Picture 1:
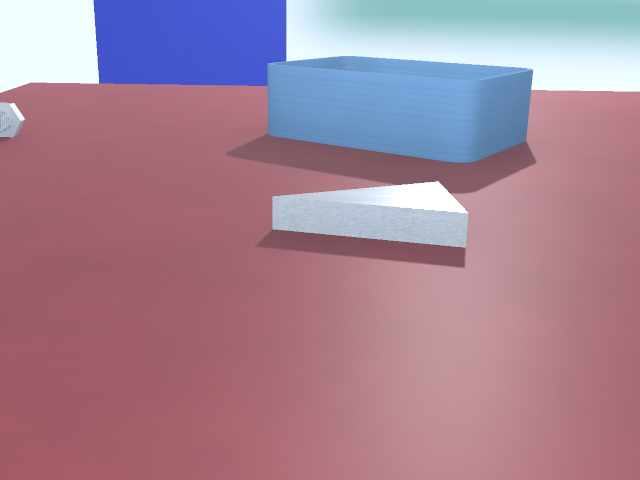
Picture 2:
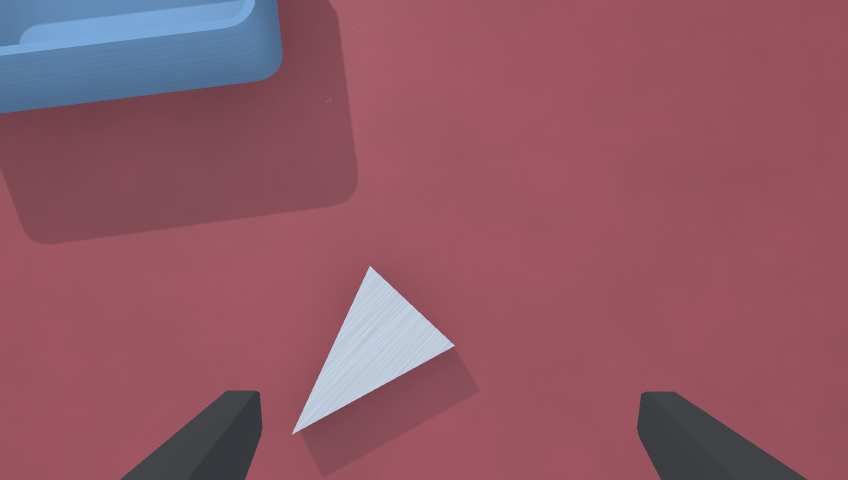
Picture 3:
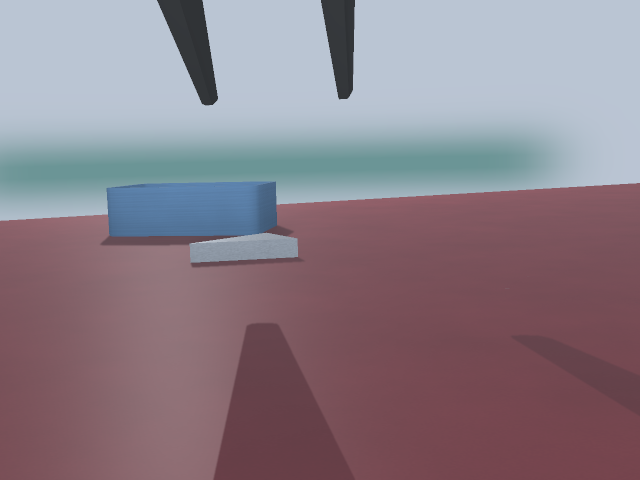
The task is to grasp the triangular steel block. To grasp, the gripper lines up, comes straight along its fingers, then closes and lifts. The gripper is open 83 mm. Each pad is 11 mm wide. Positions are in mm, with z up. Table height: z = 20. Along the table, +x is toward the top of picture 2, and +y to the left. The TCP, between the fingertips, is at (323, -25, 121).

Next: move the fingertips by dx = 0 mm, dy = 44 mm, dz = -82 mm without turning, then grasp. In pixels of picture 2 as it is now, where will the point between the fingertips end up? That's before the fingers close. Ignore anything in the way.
(318, 382)

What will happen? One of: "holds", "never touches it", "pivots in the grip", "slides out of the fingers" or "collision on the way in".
never touches it
